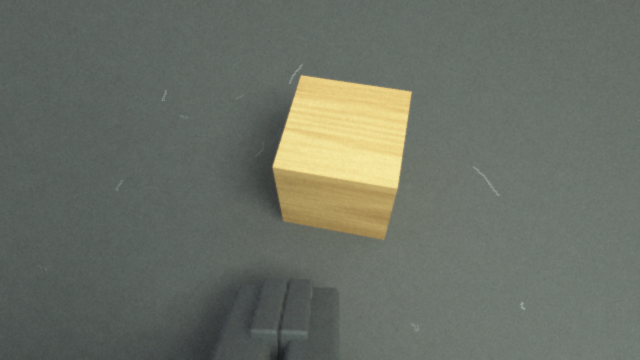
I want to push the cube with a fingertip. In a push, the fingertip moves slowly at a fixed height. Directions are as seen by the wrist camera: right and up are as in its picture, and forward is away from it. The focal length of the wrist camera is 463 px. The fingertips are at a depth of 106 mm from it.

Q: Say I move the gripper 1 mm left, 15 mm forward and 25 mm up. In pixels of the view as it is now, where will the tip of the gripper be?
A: (290, 194)

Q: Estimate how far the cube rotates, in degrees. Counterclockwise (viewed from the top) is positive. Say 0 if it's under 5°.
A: -15

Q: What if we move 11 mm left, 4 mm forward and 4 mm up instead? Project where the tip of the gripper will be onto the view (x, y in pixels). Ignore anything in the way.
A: (244, 283)

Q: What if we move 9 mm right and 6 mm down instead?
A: (328, 331)

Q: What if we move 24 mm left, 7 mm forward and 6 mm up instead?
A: (192, 273)

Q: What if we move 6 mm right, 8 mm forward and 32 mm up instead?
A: (315, 165)
